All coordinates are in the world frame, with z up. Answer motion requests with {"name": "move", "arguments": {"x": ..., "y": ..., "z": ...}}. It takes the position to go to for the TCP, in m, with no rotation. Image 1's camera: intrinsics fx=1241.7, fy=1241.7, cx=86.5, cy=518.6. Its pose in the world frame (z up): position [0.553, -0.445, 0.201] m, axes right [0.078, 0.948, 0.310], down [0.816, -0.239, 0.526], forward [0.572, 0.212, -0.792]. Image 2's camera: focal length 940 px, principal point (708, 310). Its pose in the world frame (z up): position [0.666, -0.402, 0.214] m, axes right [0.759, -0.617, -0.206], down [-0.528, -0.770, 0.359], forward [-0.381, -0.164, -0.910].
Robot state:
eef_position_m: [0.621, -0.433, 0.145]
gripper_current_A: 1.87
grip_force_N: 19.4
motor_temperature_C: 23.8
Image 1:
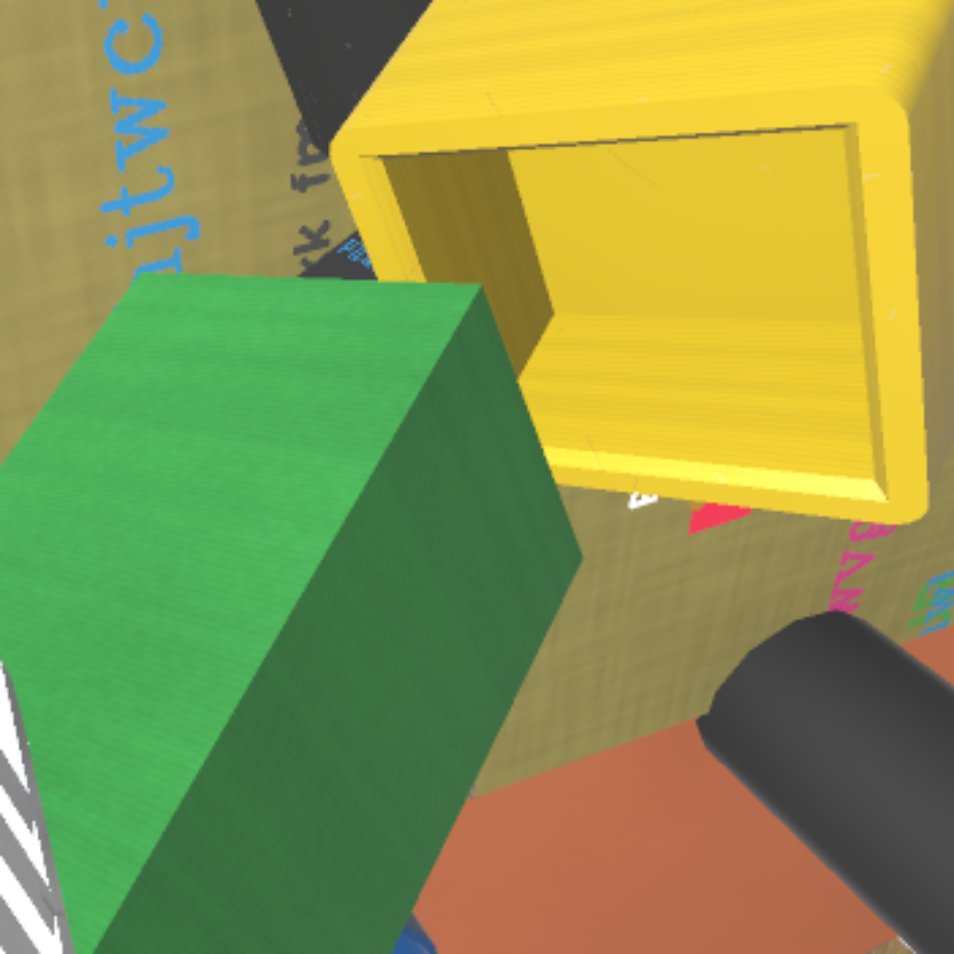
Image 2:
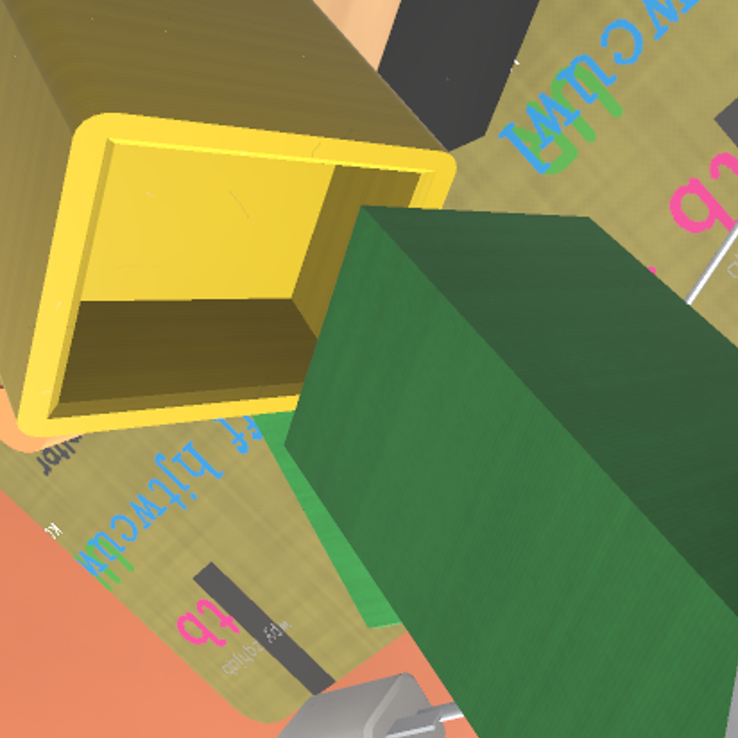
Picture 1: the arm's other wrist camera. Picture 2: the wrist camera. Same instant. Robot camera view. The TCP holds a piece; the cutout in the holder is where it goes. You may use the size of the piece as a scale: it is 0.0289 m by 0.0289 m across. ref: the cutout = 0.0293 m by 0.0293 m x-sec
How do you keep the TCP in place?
{"name": "move", "arguments": {"x": 0.621, "y": -0.433, "z": 0.145}}
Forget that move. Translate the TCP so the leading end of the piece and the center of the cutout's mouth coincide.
{"name": "move", "arguments": {"x": 0.613, "y": -0.419, "z": 0.155}}
